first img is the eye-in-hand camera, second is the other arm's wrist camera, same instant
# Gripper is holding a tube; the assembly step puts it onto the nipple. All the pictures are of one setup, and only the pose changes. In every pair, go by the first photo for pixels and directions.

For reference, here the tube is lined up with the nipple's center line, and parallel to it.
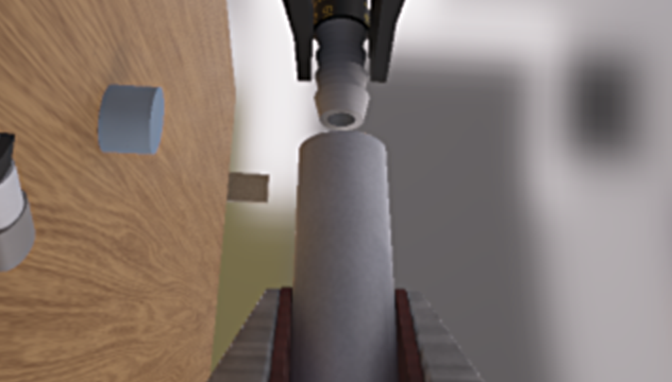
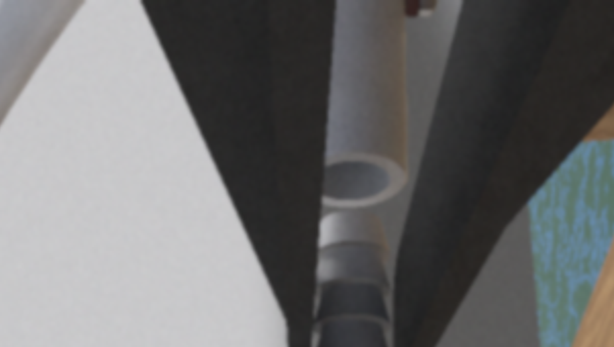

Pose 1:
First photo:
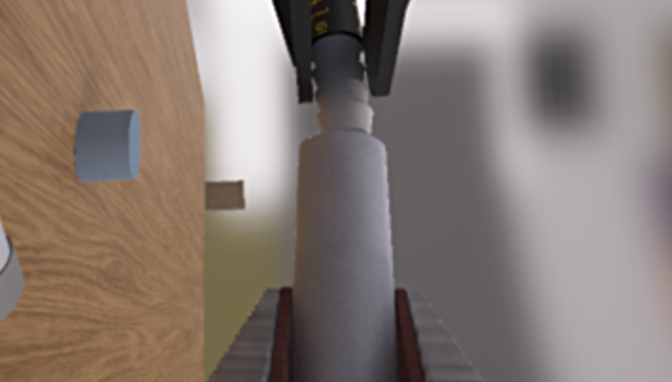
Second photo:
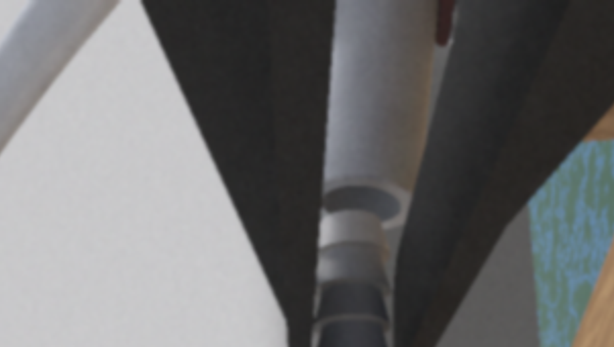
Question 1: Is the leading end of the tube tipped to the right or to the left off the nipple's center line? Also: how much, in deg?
6 degrees right
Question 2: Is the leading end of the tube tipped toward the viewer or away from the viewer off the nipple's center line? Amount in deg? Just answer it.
1 degree away
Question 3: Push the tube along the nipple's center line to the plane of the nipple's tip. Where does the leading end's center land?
(340, 137)

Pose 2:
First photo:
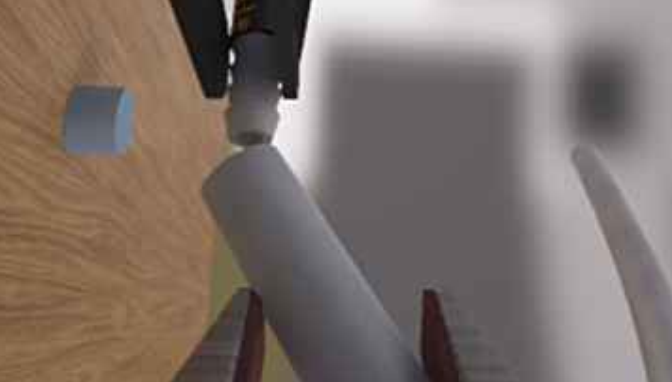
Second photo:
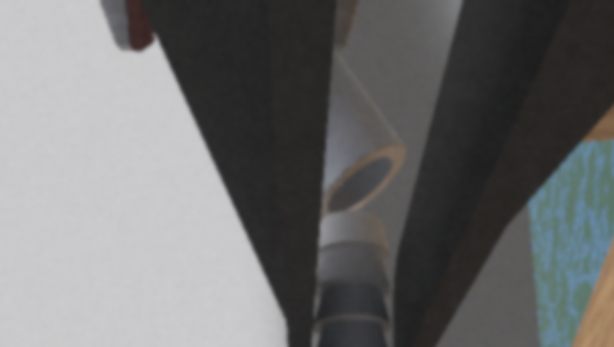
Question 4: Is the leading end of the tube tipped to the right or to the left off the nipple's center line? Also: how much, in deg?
33 degrees left
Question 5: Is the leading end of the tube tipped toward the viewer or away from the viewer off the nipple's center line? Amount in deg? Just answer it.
7 degrees away
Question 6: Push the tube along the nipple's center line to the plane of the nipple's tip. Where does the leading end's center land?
(243, 141)

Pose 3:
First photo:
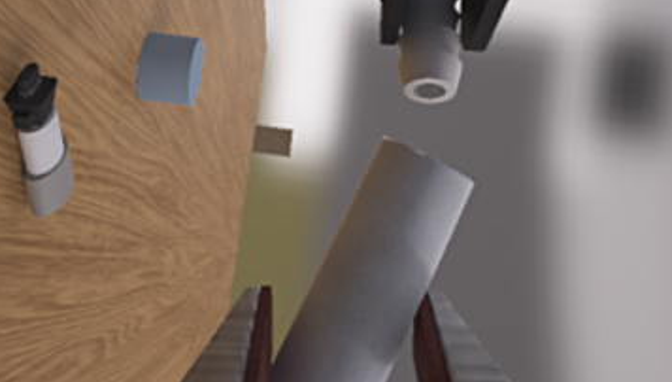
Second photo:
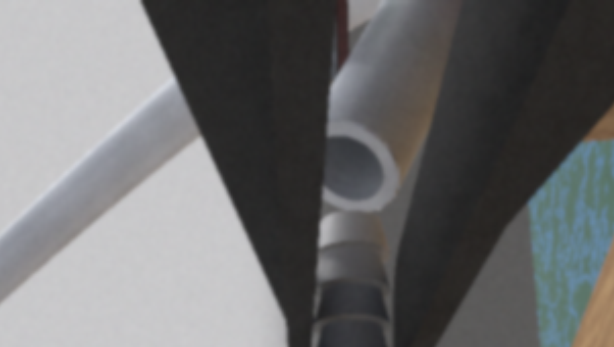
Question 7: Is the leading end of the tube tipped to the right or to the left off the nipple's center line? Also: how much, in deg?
25 degrees right
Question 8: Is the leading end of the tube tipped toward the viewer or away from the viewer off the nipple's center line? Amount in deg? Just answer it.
17 degrees toward
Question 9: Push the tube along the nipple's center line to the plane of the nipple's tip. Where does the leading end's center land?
(426, 102)
